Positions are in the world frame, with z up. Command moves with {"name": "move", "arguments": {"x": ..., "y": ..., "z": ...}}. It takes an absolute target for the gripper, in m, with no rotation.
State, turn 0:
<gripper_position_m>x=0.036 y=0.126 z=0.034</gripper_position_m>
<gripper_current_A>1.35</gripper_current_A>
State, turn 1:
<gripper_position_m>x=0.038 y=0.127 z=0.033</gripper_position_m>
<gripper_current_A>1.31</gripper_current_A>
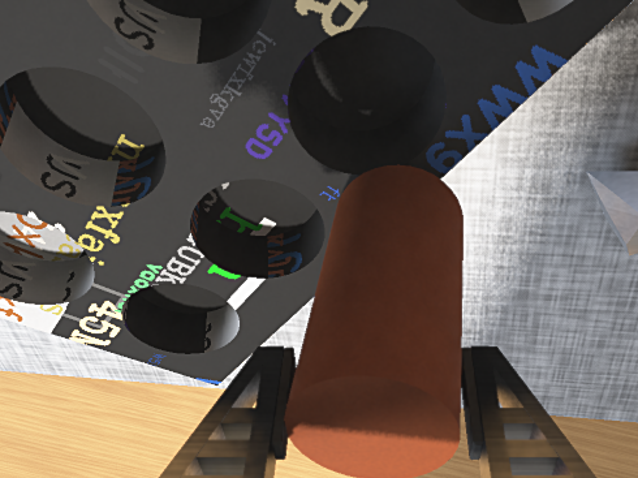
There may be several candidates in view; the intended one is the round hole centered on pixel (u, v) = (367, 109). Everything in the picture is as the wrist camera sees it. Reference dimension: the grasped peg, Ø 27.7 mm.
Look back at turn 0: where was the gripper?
x=0.036 y=0.126 z=0.034
